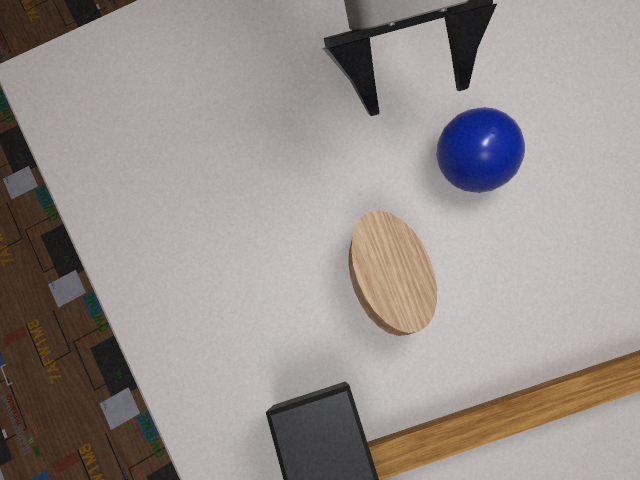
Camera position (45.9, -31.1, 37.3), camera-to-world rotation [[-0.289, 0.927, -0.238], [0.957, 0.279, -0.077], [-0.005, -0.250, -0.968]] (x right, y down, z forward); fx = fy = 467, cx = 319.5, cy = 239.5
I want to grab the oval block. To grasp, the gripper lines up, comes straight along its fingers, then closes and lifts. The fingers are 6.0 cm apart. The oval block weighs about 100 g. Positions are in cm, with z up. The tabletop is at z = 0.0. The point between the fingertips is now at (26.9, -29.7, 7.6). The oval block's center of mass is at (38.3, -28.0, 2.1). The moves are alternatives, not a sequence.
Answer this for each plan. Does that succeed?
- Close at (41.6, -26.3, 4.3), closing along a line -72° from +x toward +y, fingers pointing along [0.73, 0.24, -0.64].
No
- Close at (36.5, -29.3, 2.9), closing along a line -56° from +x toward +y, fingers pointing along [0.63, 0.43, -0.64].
Yes
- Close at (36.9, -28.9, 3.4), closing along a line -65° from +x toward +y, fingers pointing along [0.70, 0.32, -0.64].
Yes
